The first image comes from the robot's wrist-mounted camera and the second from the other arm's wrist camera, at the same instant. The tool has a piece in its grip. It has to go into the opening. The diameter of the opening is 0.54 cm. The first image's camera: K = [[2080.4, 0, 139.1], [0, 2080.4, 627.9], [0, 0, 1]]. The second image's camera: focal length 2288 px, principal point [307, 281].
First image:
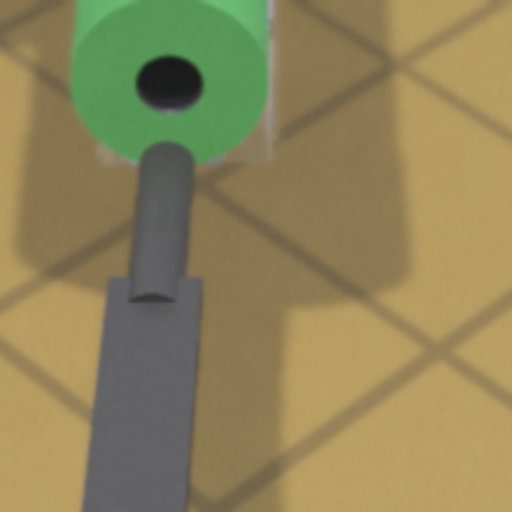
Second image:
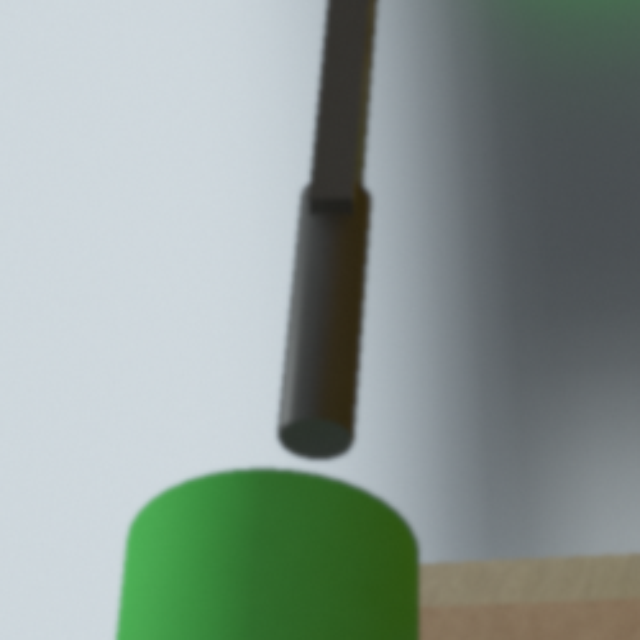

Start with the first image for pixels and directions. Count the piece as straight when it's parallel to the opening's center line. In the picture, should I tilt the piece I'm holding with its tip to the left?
Yes
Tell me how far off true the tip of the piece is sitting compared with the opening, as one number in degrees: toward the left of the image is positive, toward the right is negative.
-2°
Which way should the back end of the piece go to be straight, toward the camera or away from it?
Toward the camera, by 2°.
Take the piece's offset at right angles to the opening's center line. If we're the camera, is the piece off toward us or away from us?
away from us
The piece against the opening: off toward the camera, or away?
away
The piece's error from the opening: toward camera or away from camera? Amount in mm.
Away from camera, 2.2 mm.
